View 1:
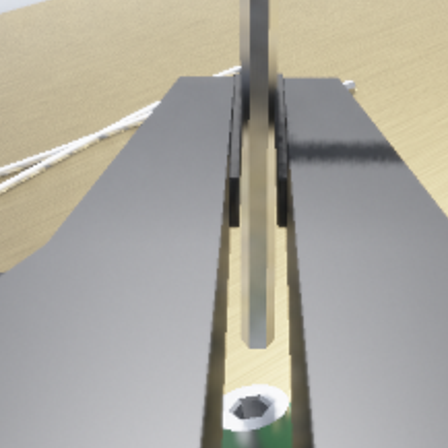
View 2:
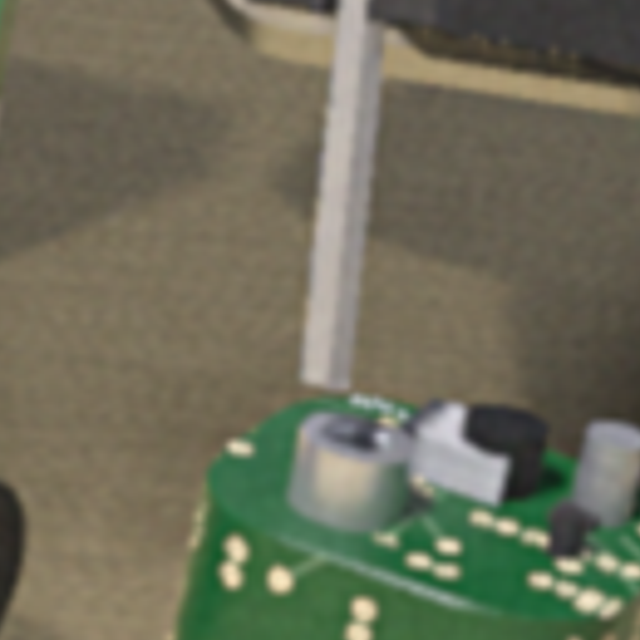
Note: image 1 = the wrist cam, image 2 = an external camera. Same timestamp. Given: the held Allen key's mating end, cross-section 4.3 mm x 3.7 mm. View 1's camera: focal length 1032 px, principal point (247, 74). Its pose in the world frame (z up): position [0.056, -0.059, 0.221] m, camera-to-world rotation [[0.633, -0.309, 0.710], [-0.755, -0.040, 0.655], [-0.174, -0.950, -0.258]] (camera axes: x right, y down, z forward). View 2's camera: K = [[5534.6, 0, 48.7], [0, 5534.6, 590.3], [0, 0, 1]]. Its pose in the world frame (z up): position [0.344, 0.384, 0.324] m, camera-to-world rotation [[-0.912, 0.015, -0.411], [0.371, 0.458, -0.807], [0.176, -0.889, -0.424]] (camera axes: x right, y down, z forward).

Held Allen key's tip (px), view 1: (257, 341)
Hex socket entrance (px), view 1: (250, 407)
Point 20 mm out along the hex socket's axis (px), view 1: (221, 261)
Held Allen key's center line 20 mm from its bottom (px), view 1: (258, 205)
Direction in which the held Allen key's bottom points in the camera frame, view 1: [0.00, 0.92, 0.40]
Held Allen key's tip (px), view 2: (324, 383)
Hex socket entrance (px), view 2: (359, 438)
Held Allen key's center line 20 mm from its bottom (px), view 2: (349, 138)
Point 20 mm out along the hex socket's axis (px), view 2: (409, 213)
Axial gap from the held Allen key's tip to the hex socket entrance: 6 mm
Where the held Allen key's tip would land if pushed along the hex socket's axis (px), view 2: (310, 448)
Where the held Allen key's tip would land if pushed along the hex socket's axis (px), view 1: (265, 380)
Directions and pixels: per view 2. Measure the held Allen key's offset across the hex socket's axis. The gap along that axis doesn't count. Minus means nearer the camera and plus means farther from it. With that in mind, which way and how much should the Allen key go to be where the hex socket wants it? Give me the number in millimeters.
+4 mm
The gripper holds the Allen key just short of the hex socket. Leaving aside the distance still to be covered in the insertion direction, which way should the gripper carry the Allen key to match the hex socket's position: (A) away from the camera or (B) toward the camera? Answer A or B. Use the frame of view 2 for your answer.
A
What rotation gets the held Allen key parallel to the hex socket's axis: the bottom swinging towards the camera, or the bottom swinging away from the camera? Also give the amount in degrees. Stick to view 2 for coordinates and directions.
12 deg away
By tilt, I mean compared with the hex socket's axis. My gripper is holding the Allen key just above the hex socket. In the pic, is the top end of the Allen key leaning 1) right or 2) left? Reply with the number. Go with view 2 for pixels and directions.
2
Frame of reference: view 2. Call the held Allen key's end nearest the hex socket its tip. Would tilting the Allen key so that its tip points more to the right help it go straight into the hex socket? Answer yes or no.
no
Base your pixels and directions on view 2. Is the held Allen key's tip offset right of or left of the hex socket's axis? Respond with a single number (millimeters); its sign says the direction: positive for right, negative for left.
-4
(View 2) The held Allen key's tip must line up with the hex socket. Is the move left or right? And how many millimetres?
4 mm right
